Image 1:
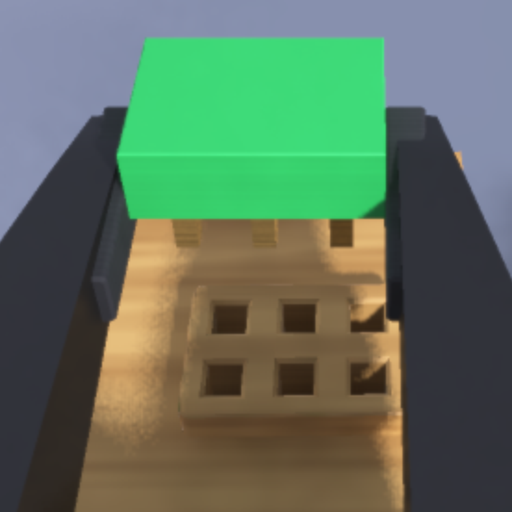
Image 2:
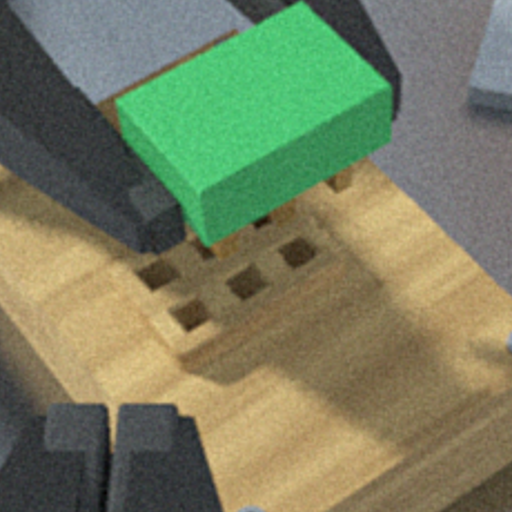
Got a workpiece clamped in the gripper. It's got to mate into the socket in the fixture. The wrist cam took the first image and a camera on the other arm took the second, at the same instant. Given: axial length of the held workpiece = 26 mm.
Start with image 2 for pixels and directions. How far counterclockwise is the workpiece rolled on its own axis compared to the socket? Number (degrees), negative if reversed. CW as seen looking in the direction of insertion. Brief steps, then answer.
Across its bottom, its midline runs from (196, 232) to (326, 158)
Matched to the socket, that would run from (197, 233) to (326, 157)
So it's rolled about 1° clockwise
Answer: -1
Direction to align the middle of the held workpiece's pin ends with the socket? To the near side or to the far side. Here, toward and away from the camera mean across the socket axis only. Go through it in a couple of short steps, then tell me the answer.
Image 2: bottom at (262, 194), socket at (227, 261)
Image 1: bottom at (268, 209), socket at (297, 345)
Let g be the gap along the axis, d the offset away from image 2's camera, and s the offset to the right in image 2
s ≈ 7.8 mm
In image 2 it looks 10.7 mm out along the axis: 0.61 g + 0.79 d - 0.02 s = 10.7
In image 1 it looks 21.6 mm out along the axis: 0.56 g - 0.68 d + 0.48 s = 21.6
Solving: g = 25.1 mm, d = -5.6 mm
Answer: far side
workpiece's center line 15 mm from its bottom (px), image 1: (262, 144)
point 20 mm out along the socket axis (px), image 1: (292, 272)
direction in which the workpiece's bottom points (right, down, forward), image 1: [0.00, 0.76, 0.65]
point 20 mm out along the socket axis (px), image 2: (218, 193)
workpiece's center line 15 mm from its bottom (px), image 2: (257, 137)
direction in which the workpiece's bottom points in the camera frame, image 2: [0.06, 0.58, 0.81]
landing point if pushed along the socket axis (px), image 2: (270, 280)
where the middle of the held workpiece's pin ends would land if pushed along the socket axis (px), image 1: (276, 303)
